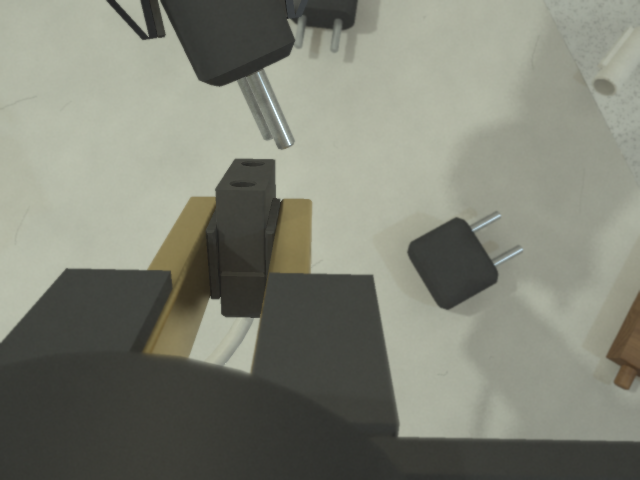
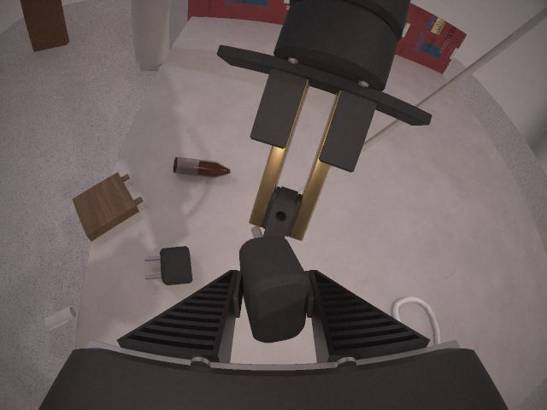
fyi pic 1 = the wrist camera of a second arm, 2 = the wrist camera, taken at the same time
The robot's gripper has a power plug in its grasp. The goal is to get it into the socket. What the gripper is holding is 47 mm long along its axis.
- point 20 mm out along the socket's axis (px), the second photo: [268, 253]

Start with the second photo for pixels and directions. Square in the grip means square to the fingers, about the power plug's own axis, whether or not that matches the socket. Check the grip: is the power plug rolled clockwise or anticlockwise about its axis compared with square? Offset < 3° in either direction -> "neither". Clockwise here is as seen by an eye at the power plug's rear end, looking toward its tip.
neither
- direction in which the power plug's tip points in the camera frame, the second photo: [-0.25, -0.42, 0.87]

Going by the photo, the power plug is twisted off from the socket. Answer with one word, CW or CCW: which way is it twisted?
CCW
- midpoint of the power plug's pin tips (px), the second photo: [256, 245]
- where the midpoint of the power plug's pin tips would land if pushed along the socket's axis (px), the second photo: [258, 240]
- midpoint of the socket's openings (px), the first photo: [248, 172]

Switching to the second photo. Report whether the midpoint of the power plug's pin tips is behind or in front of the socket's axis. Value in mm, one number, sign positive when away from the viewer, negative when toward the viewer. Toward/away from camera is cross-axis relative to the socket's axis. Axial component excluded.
7.3
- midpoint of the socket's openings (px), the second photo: [275, 233]
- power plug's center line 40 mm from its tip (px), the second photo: [276, 303]
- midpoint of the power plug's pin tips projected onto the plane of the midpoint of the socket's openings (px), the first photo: [279, 166]

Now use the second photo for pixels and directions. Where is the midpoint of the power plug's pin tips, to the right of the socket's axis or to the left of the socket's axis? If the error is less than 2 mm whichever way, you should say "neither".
left

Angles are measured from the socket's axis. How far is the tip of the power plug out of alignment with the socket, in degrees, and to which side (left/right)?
24 degrees, left

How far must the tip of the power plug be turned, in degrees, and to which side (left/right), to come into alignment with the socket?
24 degrees, right
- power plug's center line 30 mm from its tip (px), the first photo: [224, 20]
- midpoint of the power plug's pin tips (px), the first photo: [279, 141]

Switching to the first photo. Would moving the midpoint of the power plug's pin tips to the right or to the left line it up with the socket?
left
